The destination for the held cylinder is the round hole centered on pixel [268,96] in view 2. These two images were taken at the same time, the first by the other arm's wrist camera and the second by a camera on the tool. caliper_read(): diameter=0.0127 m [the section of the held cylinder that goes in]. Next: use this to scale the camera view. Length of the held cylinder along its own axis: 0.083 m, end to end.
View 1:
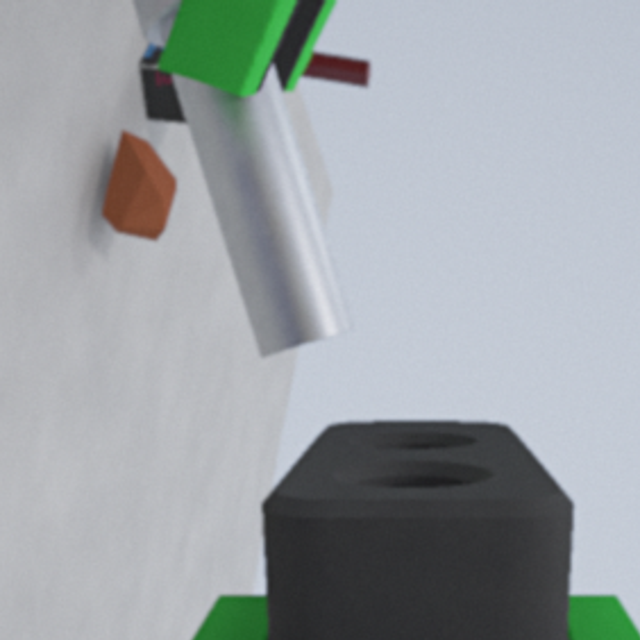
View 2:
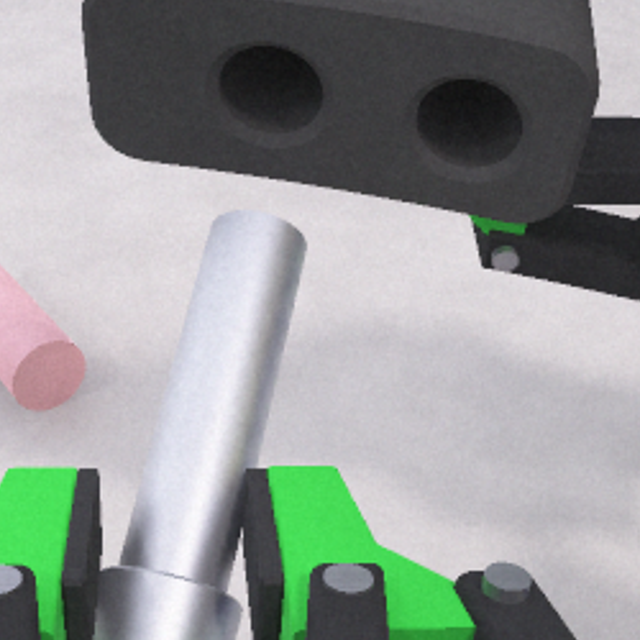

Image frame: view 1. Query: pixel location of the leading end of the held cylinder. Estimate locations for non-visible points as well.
(308, 343)
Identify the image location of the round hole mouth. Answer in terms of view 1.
(414, 440)
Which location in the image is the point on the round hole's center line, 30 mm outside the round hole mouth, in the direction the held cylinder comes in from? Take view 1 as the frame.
(414, 215)
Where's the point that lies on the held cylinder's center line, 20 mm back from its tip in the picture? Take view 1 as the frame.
(263, 200)
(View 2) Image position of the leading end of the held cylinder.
(258, 239)
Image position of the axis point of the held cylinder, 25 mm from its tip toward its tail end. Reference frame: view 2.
(215, 411)
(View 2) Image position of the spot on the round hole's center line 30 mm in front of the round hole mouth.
(215, 240)
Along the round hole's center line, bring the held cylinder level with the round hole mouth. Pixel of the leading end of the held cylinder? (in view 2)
(277, 179)
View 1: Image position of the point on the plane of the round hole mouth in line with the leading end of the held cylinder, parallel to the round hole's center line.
(310, 442)
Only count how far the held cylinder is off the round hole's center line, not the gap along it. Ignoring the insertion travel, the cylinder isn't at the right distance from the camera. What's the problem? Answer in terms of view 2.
It's too far from the camera.
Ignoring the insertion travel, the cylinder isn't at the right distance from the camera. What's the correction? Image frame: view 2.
Bring it closer to the camera.
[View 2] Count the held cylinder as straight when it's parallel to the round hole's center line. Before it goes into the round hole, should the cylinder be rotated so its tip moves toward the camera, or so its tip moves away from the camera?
It should be rotated so its tip moves away from the camera.
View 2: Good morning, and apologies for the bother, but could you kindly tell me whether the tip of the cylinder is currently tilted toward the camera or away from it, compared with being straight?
Toward
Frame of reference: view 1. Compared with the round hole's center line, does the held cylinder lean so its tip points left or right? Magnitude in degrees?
16° right
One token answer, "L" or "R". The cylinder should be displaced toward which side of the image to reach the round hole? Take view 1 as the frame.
R
